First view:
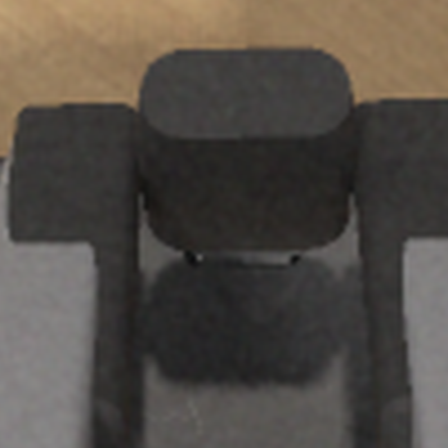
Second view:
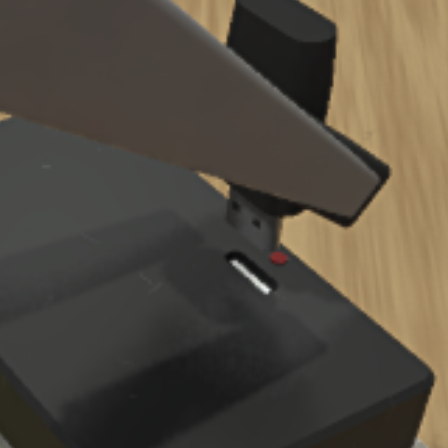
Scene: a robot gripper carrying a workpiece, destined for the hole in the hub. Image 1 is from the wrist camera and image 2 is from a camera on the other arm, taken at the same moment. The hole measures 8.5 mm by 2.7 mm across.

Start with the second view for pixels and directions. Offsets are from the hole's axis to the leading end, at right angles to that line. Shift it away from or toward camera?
Away
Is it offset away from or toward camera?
Toward
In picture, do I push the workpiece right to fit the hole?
Yes
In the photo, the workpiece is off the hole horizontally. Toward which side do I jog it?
The right side
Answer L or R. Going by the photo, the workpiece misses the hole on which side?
L
